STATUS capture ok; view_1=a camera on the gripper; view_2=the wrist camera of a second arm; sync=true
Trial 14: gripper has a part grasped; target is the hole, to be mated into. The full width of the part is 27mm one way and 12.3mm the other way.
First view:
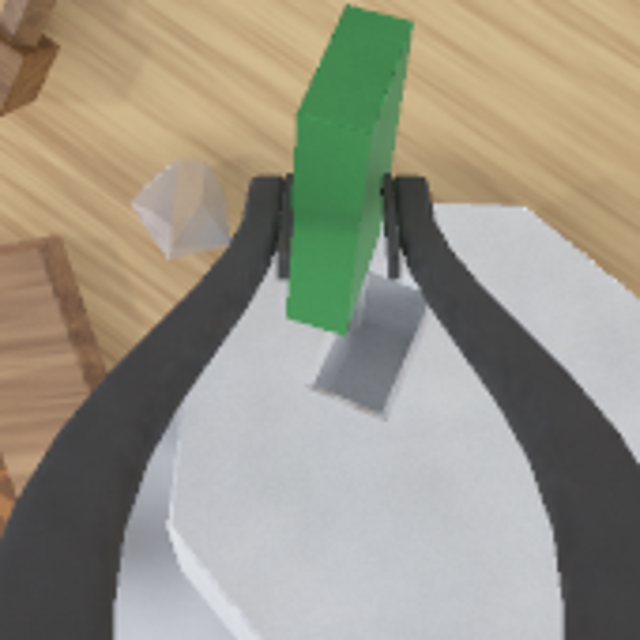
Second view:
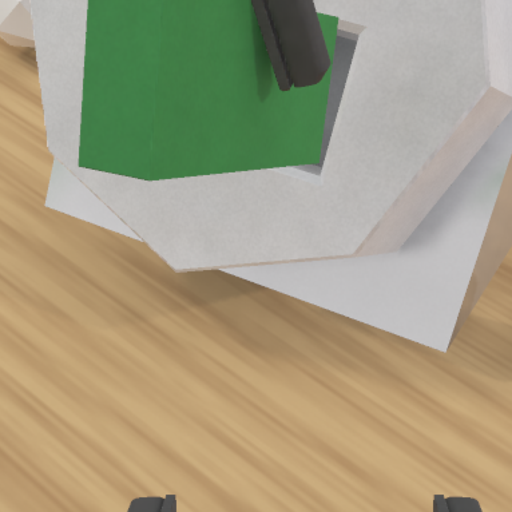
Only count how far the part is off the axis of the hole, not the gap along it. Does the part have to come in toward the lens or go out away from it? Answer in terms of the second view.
out
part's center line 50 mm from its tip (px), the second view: (163, 79)

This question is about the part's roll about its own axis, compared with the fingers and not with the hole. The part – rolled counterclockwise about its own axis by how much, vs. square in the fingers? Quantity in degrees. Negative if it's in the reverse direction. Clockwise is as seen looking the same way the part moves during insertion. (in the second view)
-17

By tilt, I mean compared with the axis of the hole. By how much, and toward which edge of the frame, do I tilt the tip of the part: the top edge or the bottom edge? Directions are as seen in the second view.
5° toward the bottom edge

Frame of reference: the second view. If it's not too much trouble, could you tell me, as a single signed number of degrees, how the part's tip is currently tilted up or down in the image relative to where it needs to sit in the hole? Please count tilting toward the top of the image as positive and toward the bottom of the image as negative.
+5°
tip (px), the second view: (300, 87)
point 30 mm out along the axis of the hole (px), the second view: (243, 80)

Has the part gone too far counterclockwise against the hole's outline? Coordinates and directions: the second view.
Yes
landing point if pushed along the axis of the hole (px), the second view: (343, 99)
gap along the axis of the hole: 24.3 mm
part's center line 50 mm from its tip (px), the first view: (353, 112)
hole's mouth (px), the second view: (303, 96)
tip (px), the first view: (335, 273)
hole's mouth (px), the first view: (374, 335)
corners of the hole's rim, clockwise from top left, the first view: (368, 266), (432, 292), (381, 411), (312, 381)
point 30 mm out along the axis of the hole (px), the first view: (382, 269)
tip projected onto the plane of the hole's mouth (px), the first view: (333, 326)
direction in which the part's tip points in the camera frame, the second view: [0.41, -0.25, 0.88]

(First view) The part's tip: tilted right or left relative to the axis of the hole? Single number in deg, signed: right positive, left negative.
-2
